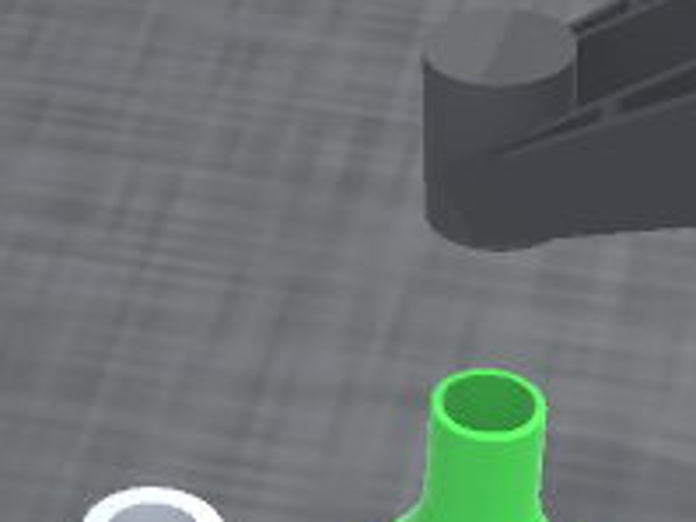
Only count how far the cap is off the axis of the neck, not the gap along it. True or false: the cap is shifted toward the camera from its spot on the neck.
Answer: True
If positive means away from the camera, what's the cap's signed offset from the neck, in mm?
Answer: -3.7 mm
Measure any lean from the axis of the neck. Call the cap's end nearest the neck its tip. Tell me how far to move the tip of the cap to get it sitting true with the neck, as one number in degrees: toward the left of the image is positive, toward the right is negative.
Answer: 4°
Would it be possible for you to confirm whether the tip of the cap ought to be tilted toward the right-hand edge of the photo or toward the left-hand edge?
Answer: It ought to be tilted toward the left-hand edge.
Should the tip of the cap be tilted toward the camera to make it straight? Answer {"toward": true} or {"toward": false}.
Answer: {"toward": false}
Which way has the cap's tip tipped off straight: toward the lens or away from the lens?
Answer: Toward the lens, by 3°.
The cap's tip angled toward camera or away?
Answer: toward
